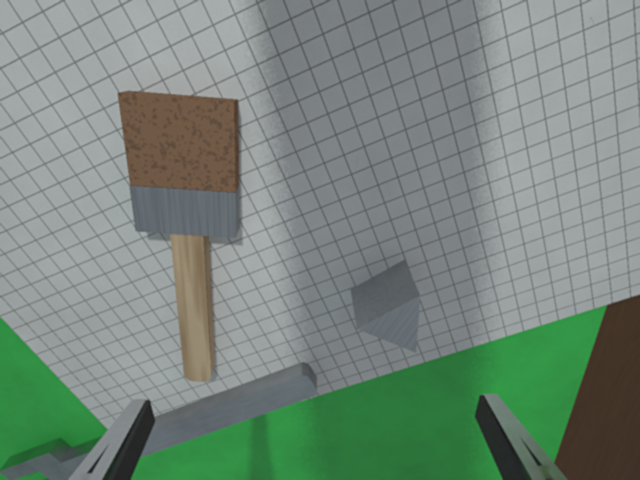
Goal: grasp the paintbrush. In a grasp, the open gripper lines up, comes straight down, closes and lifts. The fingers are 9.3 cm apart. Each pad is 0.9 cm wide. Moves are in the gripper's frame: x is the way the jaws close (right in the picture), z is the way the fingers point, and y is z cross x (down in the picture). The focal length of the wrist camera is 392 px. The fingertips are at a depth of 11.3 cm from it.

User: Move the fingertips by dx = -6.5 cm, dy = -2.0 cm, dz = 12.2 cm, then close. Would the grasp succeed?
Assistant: Yes.
